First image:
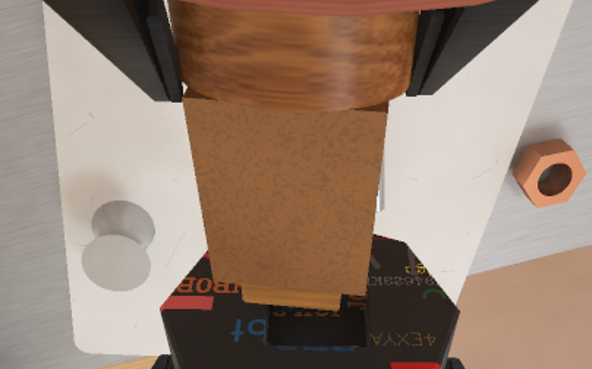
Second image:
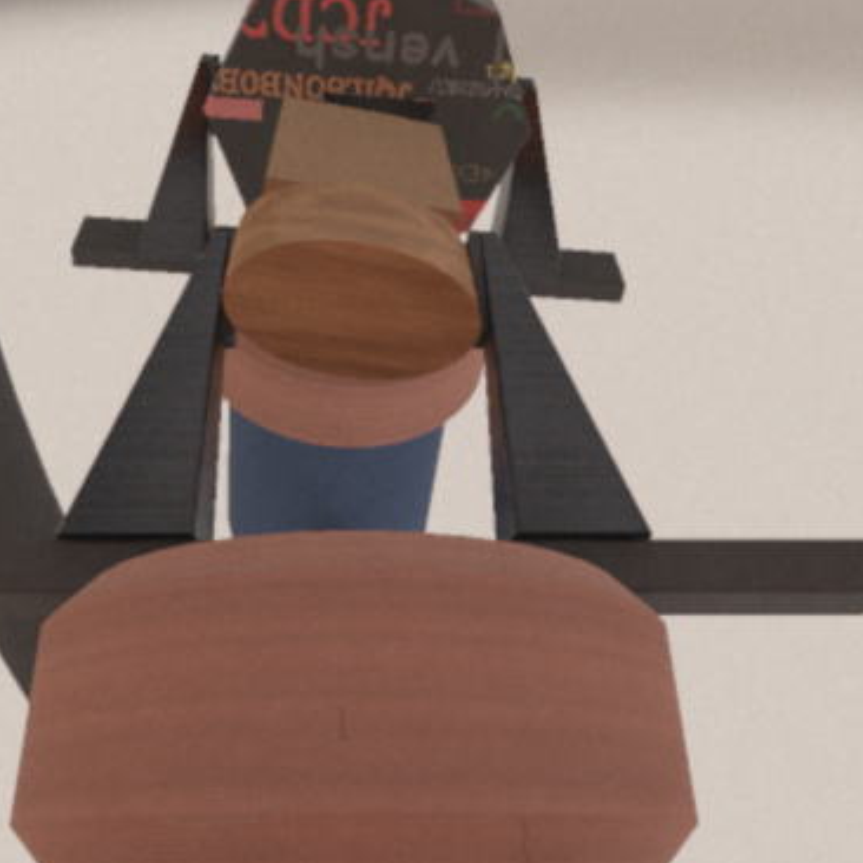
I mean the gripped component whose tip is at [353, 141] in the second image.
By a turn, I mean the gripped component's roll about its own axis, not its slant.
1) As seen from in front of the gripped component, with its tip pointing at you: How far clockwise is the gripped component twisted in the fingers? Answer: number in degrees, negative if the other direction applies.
-11.5
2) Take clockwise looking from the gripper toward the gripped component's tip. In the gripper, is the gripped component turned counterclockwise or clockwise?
clockwise
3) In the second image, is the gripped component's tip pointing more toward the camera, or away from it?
away
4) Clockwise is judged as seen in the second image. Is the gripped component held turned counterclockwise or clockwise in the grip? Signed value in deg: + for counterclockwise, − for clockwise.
-11.5
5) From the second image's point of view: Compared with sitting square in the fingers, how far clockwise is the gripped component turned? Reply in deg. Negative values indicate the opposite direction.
11.5
